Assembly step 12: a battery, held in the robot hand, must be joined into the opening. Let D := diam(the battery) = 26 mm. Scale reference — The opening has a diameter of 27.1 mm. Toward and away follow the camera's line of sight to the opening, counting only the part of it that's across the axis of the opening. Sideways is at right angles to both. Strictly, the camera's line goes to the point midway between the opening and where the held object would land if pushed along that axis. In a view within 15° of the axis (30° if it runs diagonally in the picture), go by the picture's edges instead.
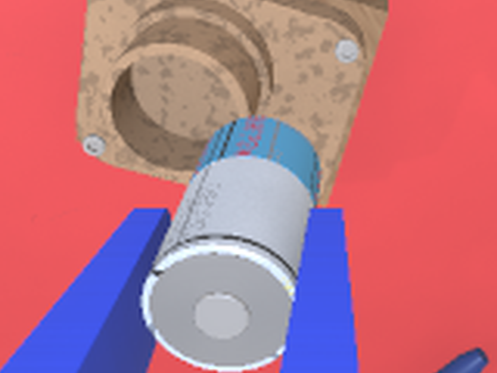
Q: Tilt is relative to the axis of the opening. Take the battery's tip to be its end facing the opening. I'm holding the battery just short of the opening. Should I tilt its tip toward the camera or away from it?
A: Toward the camera.
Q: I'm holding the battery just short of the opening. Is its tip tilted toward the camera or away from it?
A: Away from the camera.
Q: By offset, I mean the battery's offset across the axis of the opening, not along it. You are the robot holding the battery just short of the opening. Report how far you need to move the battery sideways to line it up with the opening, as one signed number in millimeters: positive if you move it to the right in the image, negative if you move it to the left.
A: -21.1 mm
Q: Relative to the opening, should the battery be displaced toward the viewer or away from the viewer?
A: Toward the viewer
